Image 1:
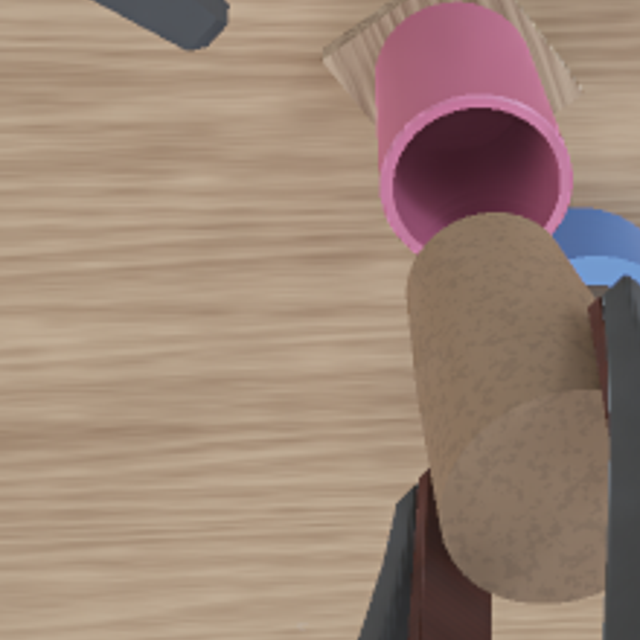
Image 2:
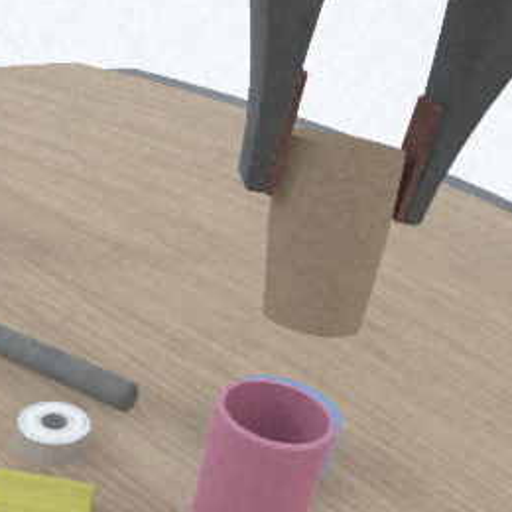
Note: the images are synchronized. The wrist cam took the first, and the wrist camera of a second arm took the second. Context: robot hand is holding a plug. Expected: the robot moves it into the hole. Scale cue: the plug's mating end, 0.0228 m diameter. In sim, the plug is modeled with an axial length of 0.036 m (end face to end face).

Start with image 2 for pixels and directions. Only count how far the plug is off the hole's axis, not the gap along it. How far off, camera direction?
1 mm too far from the camera.

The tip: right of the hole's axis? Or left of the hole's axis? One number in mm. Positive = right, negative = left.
+2

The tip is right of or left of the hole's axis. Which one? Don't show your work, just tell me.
Right

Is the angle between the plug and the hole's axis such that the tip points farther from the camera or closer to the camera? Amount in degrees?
Closer, 4.5°

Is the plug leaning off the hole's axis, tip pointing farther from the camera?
No

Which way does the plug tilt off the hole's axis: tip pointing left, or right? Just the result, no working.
Right
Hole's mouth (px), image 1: [476, 185]
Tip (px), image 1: [487, 285]
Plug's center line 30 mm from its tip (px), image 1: [549, 454]
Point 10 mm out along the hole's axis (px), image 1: [484, 220]
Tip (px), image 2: [311, 318]
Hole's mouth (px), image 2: [277, 411]
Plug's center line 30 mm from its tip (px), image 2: [336, 171]
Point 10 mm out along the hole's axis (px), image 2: [288, 371]
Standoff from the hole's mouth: 23 mm
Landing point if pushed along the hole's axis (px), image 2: [285, 410]
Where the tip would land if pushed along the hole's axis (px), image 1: [470, 199]

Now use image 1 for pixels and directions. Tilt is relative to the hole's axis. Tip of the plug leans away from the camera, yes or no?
No

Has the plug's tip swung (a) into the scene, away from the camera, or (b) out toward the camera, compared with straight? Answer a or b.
b
